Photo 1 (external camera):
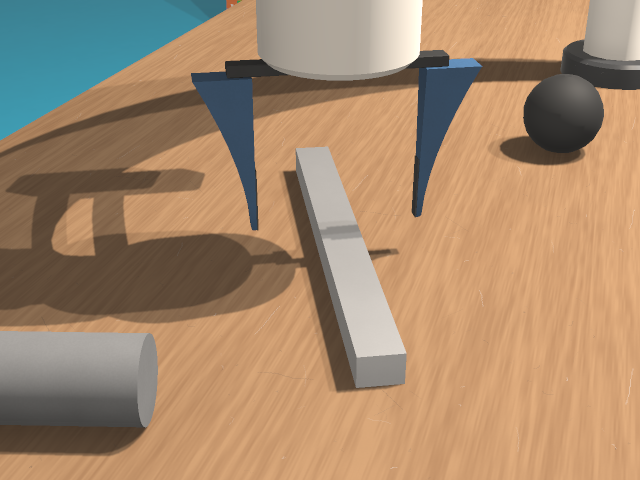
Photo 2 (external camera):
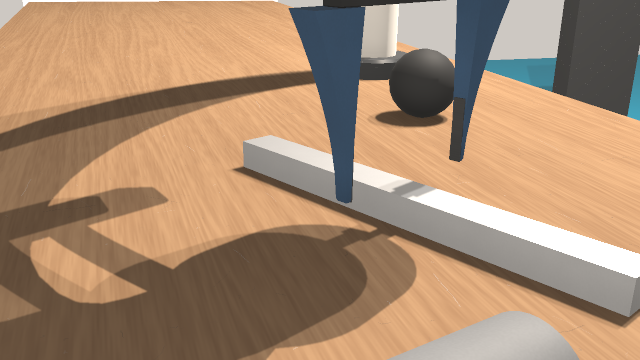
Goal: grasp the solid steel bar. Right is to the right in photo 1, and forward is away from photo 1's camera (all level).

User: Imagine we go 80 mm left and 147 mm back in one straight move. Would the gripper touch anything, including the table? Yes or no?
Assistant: Yes
